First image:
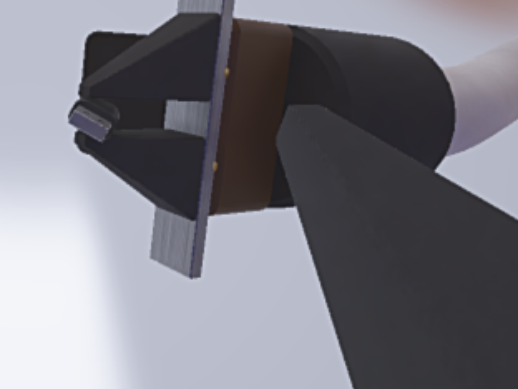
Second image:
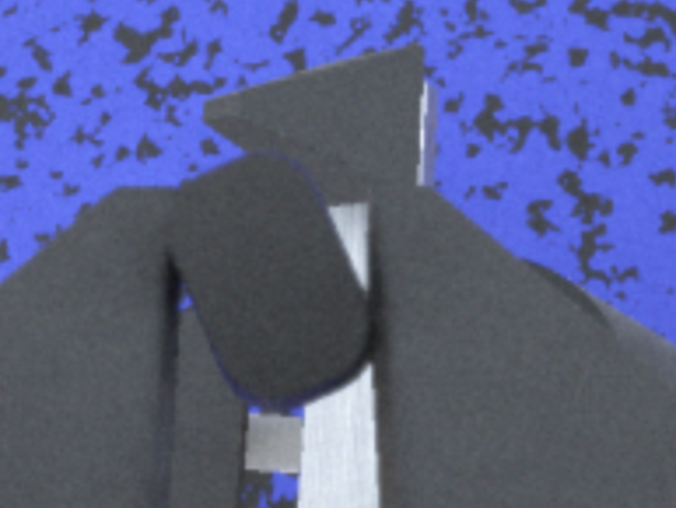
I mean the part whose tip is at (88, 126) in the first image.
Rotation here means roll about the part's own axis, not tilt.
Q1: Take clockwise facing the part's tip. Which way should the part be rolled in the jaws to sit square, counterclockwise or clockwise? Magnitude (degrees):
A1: counterclockwise, 24 degrees

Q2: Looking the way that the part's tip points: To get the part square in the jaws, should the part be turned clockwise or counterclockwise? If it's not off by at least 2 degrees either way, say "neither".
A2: clockwise

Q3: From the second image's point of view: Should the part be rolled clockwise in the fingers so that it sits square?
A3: yes

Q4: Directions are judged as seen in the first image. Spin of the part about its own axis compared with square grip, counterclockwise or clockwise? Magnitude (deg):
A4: clockwise, 24 degrees
